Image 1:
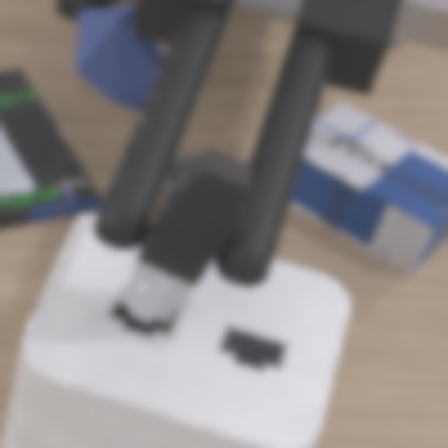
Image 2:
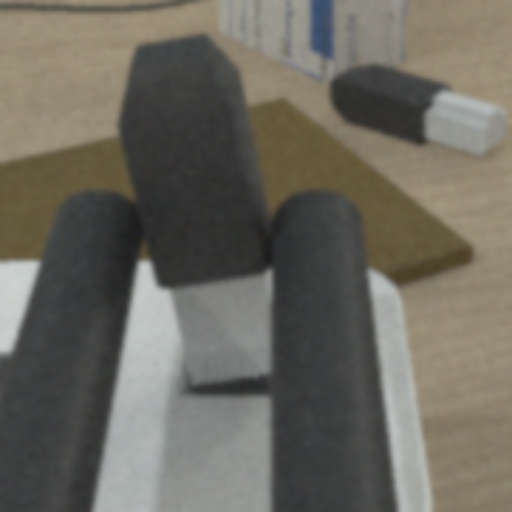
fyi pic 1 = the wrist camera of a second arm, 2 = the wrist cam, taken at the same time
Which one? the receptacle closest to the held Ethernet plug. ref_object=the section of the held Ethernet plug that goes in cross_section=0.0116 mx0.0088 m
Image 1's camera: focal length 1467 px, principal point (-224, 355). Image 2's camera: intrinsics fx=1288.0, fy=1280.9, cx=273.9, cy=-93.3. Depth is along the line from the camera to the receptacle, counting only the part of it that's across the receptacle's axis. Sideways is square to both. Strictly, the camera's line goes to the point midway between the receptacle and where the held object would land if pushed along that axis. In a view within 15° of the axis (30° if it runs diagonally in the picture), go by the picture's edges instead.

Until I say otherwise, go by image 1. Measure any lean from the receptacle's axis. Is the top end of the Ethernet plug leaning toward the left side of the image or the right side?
Right side
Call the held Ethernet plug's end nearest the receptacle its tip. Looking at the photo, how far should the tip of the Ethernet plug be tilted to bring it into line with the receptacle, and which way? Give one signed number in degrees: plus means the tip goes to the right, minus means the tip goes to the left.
10.5°
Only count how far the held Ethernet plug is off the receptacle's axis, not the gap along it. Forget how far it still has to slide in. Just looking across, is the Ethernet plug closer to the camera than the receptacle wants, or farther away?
farther away
